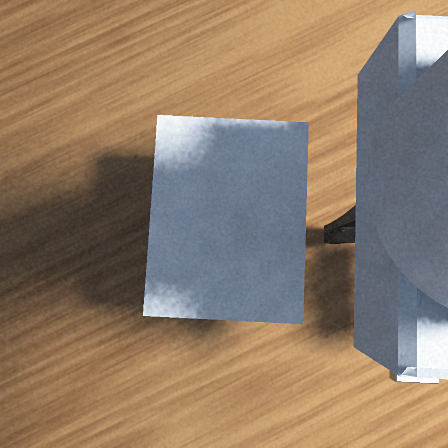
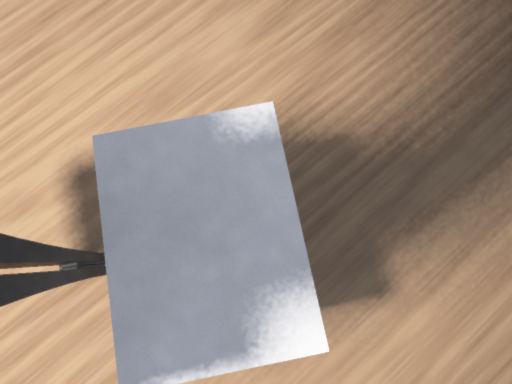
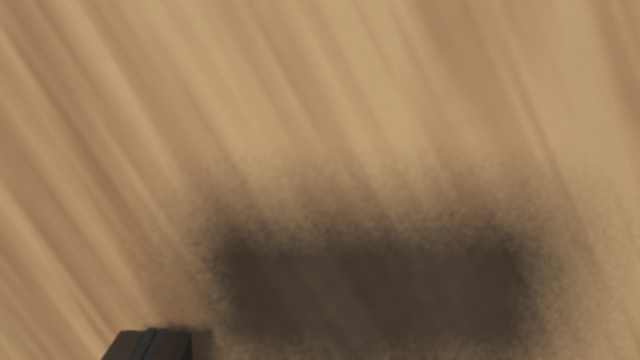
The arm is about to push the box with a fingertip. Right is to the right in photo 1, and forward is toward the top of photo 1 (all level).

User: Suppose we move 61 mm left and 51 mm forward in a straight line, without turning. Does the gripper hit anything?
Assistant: Yes.
